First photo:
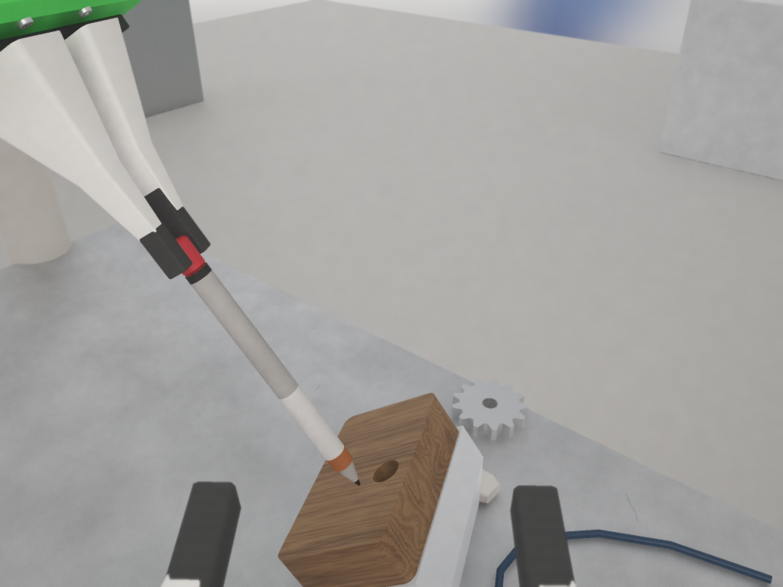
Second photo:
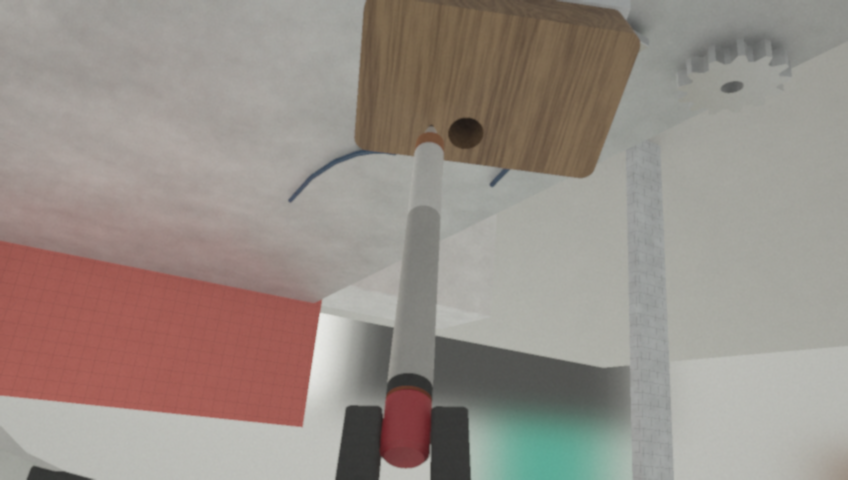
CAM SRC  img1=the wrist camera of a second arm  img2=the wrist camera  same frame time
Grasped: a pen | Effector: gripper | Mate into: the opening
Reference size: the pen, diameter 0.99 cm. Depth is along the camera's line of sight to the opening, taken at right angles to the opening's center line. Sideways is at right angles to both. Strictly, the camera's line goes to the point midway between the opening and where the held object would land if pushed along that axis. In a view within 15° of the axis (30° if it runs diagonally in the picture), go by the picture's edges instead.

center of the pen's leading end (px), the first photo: [359, 485]
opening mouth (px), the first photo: [385, 471]
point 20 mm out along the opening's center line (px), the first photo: [362, 439]
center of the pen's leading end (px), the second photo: [431, 125]
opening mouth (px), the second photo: [465, 133]
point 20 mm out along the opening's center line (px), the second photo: [467, 160]
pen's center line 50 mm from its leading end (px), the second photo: [424, 205]
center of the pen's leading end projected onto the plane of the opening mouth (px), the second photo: [431, 116]
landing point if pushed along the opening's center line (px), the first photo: [367, 495]
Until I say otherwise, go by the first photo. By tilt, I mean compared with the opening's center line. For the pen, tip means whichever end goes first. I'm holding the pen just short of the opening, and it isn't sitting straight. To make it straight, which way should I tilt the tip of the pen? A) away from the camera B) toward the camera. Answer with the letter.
B
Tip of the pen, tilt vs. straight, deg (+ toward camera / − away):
-1.6°
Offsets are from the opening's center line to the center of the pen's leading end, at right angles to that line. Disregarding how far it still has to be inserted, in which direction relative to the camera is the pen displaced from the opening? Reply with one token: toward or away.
toward
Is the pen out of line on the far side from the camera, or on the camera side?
On the camera side, 7.0 mm.
